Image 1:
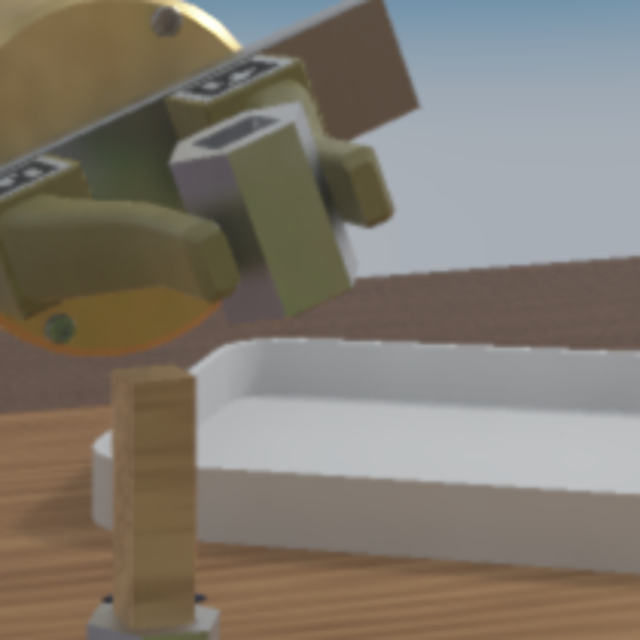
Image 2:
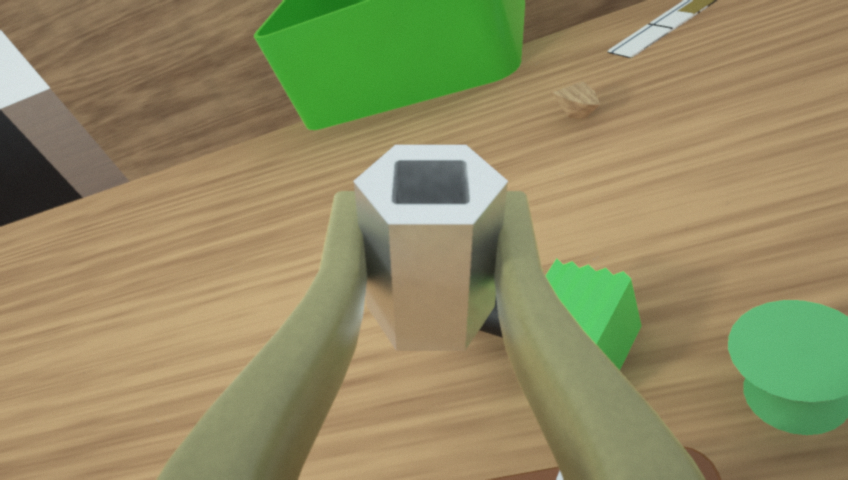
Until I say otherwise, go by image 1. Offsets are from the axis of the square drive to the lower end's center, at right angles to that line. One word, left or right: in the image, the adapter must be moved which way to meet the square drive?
left
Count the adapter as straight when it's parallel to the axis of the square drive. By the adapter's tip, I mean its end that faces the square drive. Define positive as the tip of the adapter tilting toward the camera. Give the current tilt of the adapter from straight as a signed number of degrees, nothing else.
-7
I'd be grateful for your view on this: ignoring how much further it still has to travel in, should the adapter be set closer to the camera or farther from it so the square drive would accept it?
farther
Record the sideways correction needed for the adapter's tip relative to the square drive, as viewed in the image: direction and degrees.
Left, 20°
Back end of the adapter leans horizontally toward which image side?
Left
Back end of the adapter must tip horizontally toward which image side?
Right
